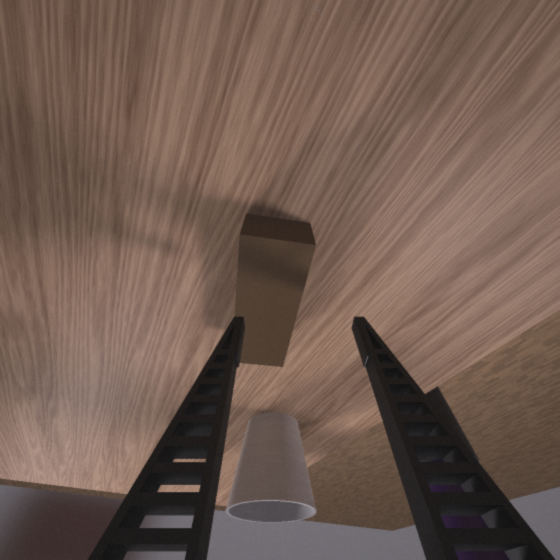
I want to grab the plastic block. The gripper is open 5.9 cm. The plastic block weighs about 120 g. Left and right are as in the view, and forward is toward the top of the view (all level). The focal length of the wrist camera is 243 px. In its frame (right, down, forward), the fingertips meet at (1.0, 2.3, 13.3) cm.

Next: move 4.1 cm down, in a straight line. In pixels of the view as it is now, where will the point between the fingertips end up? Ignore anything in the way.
(294, 278)

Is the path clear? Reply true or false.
false
